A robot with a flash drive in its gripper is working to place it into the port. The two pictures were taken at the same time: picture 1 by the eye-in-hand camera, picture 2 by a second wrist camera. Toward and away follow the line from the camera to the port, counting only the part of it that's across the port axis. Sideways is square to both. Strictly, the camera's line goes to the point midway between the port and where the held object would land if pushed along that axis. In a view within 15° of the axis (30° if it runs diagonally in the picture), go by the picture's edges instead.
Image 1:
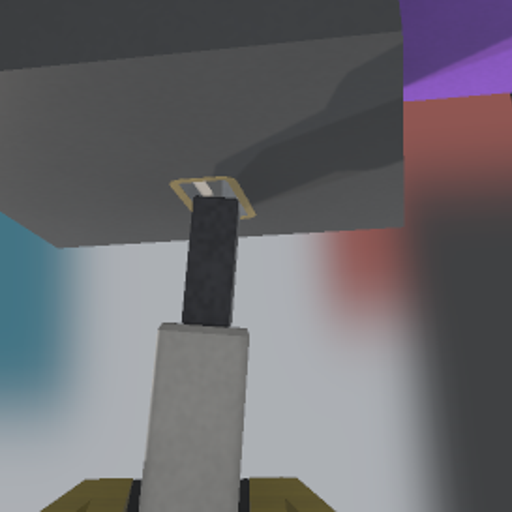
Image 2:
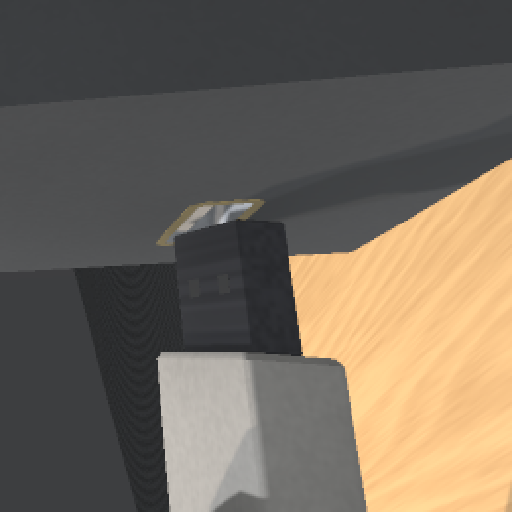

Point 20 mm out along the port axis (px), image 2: (268, 435)
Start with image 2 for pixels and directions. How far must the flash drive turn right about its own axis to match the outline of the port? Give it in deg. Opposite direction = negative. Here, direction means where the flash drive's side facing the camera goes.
-11
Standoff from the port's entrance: 1.3 mm
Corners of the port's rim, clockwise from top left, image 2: (198, 205), (255, 202), (213, 240), (164, 243)
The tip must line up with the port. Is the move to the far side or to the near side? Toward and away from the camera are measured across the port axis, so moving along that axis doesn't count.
Far side
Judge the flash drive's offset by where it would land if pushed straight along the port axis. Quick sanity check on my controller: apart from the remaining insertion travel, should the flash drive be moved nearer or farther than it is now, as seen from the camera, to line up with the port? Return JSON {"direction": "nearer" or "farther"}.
{"direction": "farther"}
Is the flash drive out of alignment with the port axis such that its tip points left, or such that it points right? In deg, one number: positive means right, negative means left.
9
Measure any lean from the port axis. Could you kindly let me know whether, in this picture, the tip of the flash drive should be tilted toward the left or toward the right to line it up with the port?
The tip should be tilted toward the left.
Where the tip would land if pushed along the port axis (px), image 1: (218, 193)
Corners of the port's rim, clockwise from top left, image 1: (177, 182), (226, 179), (248, 215), (205, 218)
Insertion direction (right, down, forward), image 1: [-0.01, -0.88, 0.48]
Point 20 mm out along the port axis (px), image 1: (213, 401)
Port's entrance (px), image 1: (215, 200)
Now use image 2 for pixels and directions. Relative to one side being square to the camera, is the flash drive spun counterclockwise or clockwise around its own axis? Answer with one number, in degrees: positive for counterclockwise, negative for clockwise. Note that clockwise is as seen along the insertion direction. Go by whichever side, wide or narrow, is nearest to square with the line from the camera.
-30
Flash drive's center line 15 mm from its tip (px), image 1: (205, 357)
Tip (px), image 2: (224, 229)
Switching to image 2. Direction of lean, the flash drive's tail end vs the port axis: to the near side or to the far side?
Far side
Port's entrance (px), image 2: (206, 224)
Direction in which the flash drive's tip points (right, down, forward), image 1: [0.07, -0.94, 0.32]
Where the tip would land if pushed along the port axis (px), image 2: (221, 217)
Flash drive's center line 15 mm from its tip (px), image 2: (244, 389)
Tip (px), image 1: (218, 205)
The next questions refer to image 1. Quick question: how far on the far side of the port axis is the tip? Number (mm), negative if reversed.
-2.2
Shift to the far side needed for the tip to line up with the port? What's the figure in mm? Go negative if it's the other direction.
2.2
